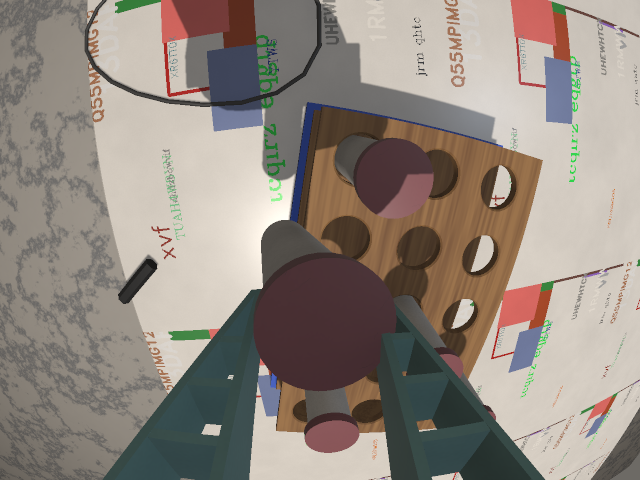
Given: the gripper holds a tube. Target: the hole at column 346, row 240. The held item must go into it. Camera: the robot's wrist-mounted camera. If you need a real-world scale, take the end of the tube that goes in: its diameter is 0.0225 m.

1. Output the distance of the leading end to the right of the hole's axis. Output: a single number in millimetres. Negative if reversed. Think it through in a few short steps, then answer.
Leading end at [285, 243], hole at [346, 240]
Gap along the axis ≈ 13.1 mm
Pushed straight in, it lands at [285, 234]
Its miss has a component of 57.7 px left
Scale that way ≈ 1.98 px/mm
Offset = 57.7 / 1.98 = 29.1 mm
Answer: -29.1
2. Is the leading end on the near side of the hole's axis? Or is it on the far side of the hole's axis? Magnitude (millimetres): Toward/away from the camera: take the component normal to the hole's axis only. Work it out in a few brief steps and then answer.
Leading end at [285, 243], hole at [346, 240]
Gap along the axis ≈ 13.1 mm
Pushed straight in, it lands at [285, 234]
Its miss has a component of 21.2 px to the near side
Scale that way ≈ 1.87 px/mm
Offset = 21.2 / 1.87 = 11.3 mm
Answer: Near side, 11.3 mm
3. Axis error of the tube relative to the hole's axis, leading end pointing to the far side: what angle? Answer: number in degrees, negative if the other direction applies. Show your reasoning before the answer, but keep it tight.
If it were straight, the tube would be seen about 20° from end-on
It's seen about 10° from end-on
Its rear end leans 20 - 10 = 10° to the near side, so its leading end points to the far side
Answer: 10
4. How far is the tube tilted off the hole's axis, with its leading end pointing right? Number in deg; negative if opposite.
-7
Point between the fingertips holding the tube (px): [316, 298]
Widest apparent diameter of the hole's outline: 50 px
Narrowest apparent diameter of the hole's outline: 46 px
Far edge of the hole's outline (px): [351, 262]
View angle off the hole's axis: 22°
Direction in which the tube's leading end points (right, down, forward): [-0.17, -0.15, 0.97]
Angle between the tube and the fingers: 23°
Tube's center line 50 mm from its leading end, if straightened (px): [285, 295]
